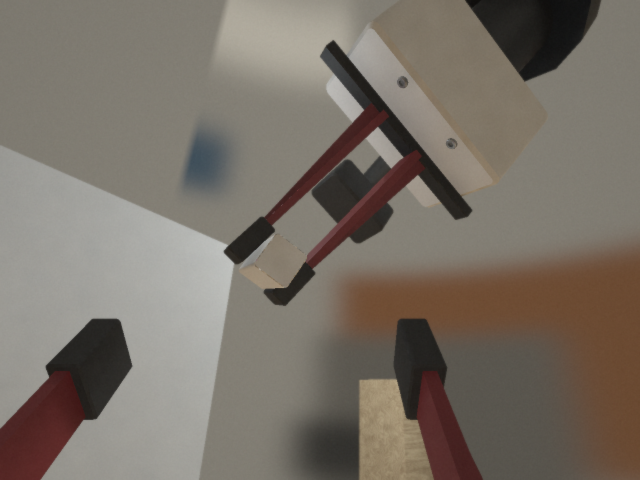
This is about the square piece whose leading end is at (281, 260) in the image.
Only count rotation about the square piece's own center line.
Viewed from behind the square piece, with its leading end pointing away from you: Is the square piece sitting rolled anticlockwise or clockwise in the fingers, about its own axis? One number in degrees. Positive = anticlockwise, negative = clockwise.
-9
